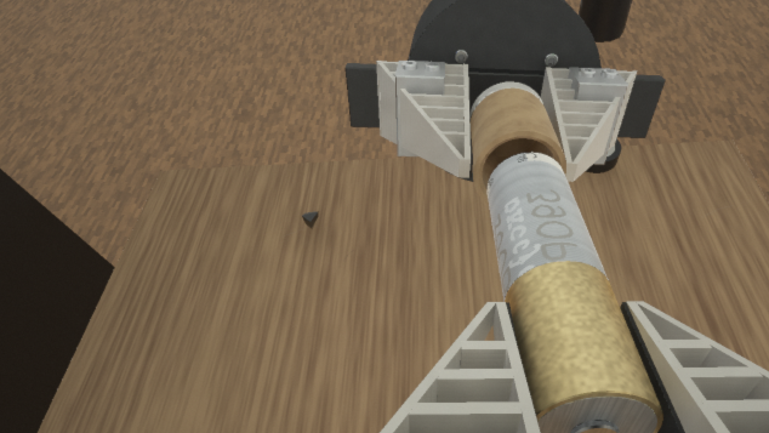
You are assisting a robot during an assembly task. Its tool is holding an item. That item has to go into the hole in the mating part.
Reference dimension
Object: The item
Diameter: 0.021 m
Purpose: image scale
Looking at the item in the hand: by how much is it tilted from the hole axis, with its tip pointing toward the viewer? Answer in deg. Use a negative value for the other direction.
1.3
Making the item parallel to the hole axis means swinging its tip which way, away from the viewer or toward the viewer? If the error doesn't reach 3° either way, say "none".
none
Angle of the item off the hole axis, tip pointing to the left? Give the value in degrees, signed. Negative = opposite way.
0.9
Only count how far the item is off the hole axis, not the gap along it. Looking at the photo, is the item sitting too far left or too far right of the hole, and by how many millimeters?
Too far right, 0.9 mm
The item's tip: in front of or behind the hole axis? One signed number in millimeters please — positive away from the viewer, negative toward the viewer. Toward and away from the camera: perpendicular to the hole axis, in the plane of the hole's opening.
-2.9
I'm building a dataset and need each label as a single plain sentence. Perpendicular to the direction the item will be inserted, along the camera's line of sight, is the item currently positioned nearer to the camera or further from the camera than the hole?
It is positioned nearer to the camera.
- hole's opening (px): (519, 174)
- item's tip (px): (525, 187)
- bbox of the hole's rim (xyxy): [482, 140, 556, 205]
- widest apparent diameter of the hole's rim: 76 px
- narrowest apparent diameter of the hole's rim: 64 px
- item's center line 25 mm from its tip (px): (541, 245)
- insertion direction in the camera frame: [0.02, -0.65, 0.76]
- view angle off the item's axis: 33.7°
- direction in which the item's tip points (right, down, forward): [-0.01, -0.66, 0.75]
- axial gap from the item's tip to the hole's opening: 11.9 mm
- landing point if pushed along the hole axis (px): (520, 165)
